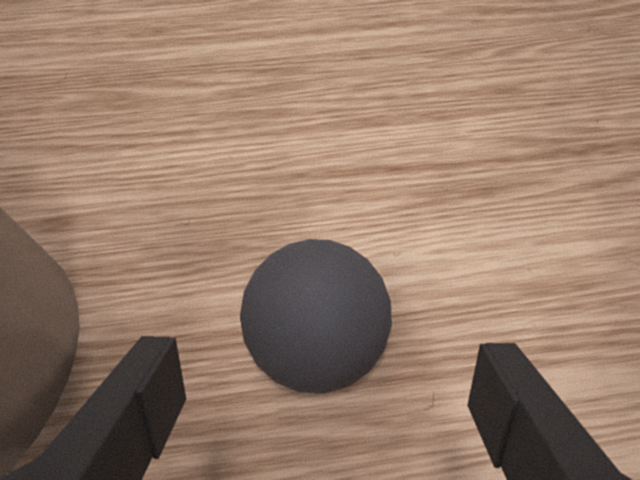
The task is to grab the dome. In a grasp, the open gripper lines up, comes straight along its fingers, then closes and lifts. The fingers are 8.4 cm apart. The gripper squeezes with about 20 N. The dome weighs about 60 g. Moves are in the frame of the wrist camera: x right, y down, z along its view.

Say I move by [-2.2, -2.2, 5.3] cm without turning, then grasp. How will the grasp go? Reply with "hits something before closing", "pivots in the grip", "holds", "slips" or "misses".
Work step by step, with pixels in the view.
Open fingertips: [176, 276] and [370, 279]
Their height above the table: 2.7 cm
Way in: a finger hits the dome at [372, 315].
Answer: hits something before closing

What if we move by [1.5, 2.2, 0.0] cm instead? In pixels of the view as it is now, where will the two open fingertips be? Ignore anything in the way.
[232, 443] and [523, 450]

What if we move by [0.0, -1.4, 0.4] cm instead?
[186, 317] and [467, 322]

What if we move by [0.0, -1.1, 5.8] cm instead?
[230, 300] and [418, 303]

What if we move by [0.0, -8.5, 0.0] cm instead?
[181, 75] and [472, 76]

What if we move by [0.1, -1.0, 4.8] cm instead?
[226, 304] and [426, 307]

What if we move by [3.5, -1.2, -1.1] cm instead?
[301, 338] and [626, 344]

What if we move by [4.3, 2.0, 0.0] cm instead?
[328, 435] and [621, 443]
